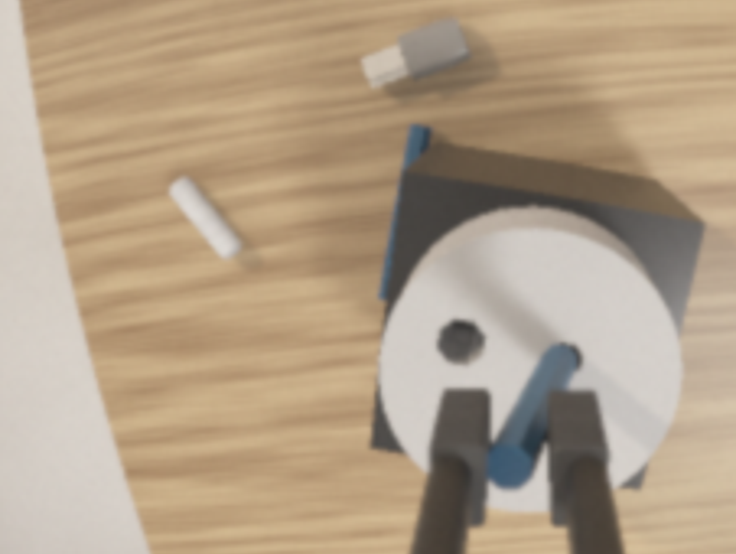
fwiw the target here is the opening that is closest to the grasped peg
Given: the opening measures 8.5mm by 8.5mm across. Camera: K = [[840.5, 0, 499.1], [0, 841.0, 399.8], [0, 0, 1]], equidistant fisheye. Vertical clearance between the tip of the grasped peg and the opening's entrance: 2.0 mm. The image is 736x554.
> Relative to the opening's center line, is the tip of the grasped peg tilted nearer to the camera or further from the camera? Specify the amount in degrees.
Further, 6°
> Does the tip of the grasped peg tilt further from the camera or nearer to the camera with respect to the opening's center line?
Further
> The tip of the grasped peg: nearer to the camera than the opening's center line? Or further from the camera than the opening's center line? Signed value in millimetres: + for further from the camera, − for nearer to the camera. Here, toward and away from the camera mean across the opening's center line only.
-1
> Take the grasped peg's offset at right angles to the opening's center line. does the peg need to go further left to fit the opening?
no
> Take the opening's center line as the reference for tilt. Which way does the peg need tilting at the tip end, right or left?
Left
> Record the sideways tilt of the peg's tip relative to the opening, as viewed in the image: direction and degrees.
Right, 9°
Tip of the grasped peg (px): (559, 360)
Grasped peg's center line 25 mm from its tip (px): (545, 390)
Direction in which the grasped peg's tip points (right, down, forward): [0.19, -0.31, 0.93]
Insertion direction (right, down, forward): [0.03, -0.38, 0.92]
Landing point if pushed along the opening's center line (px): (558, 358)
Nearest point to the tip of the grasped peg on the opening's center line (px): (566, 362)
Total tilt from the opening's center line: 10°
